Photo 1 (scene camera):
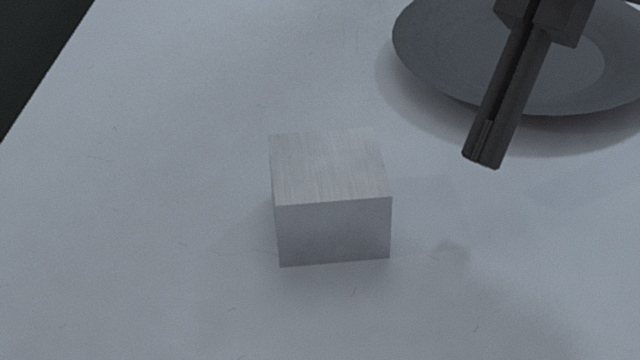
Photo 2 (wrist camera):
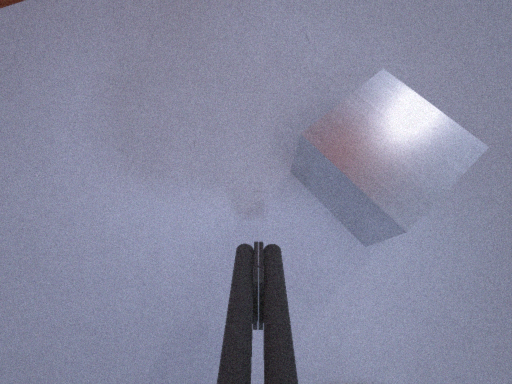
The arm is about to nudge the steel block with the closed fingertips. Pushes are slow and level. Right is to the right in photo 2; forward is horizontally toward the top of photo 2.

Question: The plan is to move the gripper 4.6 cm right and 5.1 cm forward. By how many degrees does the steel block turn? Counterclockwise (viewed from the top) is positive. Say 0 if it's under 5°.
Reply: -13
